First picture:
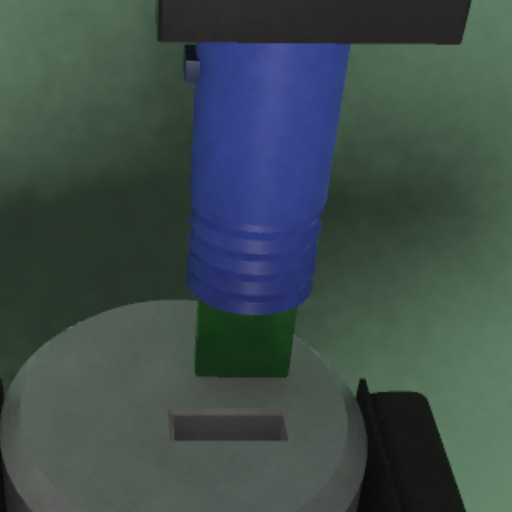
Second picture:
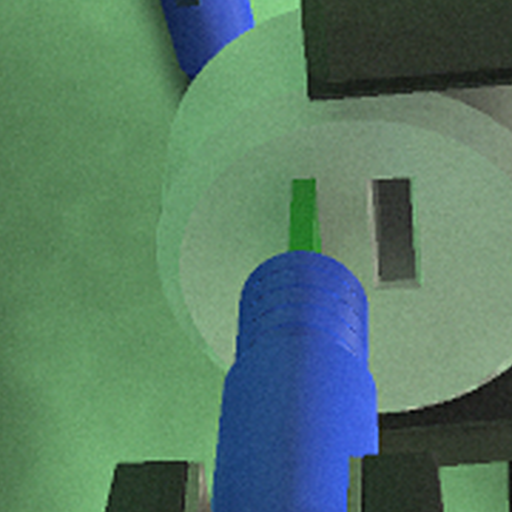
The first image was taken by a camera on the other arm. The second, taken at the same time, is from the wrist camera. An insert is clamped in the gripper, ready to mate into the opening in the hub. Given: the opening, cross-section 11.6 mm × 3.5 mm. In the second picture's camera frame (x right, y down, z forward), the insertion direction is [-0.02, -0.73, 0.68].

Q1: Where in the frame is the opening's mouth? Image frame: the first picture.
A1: (230,423)
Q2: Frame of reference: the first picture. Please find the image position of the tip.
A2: (240,371)
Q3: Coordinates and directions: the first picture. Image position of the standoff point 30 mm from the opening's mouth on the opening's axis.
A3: (252,178)
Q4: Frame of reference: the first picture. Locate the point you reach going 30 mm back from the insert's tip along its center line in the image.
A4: (263,132)
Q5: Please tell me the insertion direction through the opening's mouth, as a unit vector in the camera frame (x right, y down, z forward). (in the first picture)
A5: [0.00, 0.84, 0.55]
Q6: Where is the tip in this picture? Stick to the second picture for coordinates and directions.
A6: (308,222)
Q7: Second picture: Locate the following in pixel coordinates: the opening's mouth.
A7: (394,234)
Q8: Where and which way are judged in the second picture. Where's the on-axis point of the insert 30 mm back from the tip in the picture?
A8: (297,449)
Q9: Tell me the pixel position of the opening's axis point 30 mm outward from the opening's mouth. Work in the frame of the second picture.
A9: (397,461)
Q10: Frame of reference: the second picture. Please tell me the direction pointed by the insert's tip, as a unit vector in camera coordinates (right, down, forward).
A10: [-0.01, -0.73, 0.68]
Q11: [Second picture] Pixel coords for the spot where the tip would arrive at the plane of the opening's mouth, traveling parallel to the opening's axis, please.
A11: (308,222)
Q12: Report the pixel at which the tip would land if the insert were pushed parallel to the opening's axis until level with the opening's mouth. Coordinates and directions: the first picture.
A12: (240,372)
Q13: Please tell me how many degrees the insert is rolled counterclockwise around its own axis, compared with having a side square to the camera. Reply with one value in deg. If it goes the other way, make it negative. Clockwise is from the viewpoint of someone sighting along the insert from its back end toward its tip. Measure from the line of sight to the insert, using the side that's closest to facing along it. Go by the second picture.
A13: 6.7
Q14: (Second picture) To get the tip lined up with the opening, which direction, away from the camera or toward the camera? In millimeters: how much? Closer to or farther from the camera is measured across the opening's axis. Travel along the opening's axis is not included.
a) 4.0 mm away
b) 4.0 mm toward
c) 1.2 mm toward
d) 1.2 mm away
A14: d
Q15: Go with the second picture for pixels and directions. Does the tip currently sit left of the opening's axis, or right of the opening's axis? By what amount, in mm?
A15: Left, 7.9 mm
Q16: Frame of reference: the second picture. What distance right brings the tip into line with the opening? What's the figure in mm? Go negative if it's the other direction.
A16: 7.9
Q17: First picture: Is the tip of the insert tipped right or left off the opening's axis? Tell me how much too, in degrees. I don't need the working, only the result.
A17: Left, 0.1 degrees
